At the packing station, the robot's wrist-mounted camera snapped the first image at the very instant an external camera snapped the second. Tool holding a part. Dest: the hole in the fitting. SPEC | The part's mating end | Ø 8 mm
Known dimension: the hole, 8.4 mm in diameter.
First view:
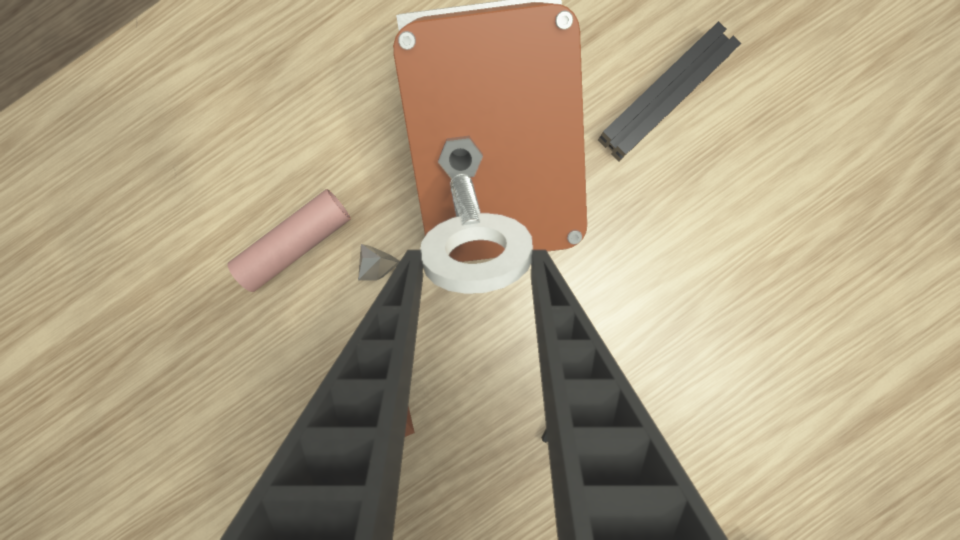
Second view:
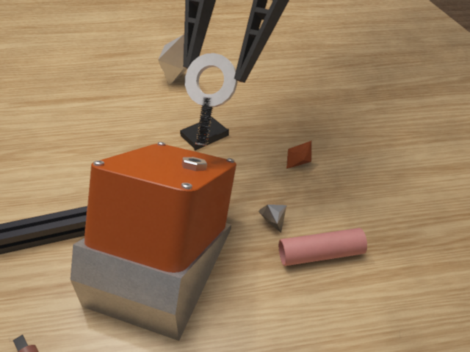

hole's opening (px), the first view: (460, 159)
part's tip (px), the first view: (461, 183)
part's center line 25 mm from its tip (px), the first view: (470, 222)
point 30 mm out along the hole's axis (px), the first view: (460, 184)
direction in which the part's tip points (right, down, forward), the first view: [-0.14, -0.61, 0.78]
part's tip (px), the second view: (201, 144)
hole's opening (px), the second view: (194, 160)
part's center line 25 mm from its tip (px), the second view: (207, 105)
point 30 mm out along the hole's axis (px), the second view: (202, 112)
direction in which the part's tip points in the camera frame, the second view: [-0.15, 0.99, 0.03]
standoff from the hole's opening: 9 mm
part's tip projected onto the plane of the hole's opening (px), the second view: (199, 158)
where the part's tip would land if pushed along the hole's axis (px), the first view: (461, 175)

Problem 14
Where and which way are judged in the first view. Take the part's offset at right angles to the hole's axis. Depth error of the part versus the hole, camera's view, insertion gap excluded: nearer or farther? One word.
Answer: farther

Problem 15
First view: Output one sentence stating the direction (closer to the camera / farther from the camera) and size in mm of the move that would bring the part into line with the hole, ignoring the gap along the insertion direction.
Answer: Move it 6 mm closer to the camera.

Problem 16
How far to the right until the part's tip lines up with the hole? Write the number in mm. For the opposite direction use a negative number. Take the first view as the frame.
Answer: 0

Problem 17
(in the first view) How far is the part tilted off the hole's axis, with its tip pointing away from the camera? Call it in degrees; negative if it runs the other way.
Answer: -12

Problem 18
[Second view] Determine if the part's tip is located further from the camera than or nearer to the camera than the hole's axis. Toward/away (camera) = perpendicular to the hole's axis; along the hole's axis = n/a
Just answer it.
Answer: further

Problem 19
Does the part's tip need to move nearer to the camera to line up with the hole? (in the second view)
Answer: yes

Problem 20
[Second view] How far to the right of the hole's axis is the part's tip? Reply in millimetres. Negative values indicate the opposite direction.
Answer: 3

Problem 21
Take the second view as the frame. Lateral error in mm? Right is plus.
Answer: 3 mm
